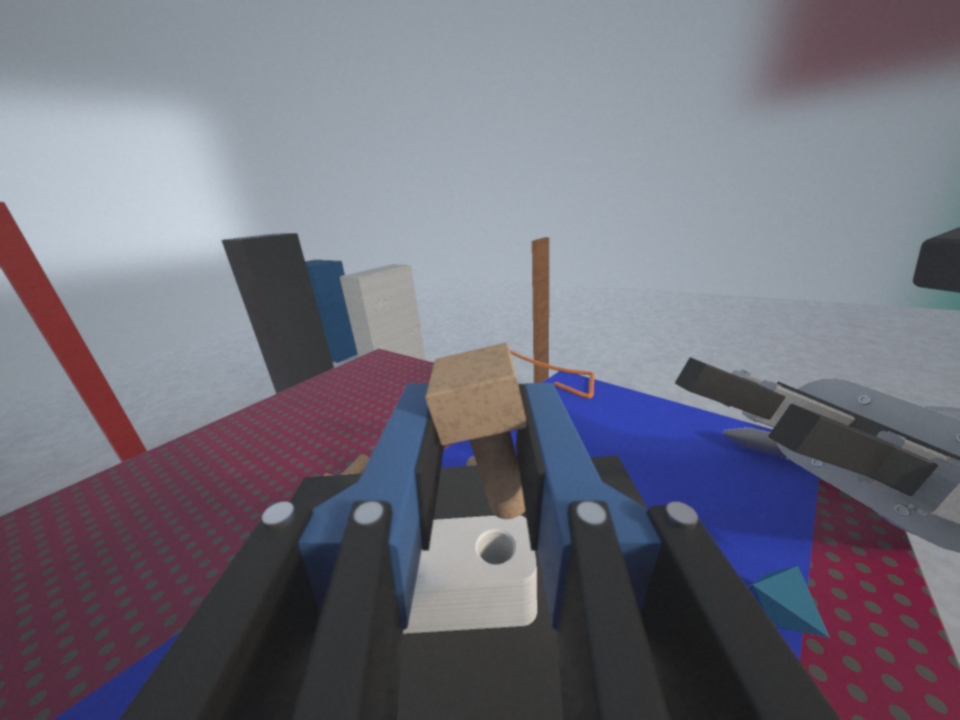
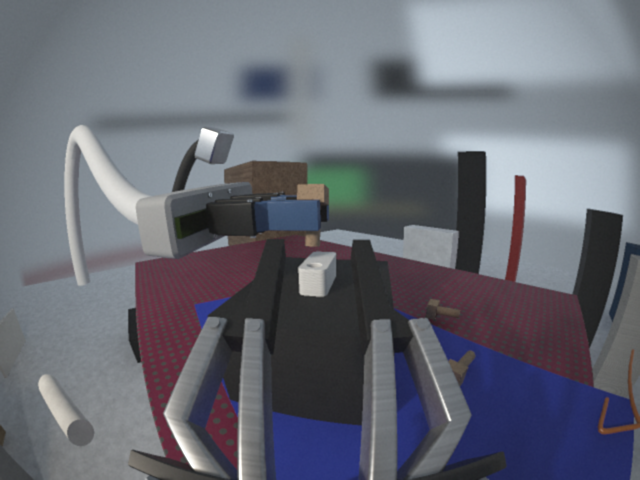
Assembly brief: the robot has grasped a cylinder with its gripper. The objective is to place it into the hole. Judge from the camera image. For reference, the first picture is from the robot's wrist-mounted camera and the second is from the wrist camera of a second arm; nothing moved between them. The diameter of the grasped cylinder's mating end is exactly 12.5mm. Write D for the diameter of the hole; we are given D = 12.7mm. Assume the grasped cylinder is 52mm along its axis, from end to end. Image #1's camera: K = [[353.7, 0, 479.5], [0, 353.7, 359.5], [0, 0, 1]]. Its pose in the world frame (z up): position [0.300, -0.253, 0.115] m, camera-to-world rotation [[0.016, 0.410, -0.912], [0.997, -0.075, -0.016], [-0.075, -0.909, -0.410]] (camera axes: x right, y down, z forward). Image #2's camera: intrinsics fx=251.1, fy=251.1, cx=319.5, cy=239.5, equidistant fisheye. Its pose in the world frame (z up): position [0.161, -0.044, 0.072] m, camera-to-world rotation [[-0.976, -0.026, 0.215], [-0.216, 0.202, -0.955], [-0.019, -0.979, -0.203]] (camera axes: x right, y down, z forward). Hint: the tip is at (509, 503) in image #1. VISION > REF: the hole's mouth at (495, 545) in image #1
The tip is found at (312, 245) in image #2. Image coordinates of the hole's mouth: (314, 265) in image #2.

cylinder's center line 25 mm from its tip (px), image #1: (492, 443)
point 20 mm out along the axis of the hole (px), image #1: (492, 503)
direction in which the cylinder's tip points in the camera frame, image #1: [0.24, 0.89, 0.40]
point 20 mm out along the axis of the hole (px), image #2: (313, 243)
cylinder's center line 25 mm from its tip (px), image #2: (313, 216)
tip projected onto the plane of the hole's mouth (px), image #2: (313, 266)
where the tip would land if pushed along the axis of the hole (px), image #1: (511, 543)
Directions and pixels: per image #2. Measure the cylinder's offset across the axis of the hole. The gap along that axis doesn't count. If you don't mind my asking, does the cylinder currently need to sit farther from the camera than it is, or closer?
farther
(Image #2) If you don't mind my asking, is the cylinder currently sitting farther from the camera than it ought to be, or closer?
closer
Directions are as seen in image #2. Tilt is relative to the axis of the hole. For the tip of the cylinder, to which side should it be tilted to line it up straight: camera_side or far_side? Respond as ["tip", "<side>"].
["tip", "far_side"]
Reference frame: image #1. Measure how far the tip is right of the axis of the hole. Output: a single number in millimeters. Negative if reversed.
+6
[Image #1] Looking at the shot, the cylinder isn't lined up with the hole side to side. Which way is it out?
Right
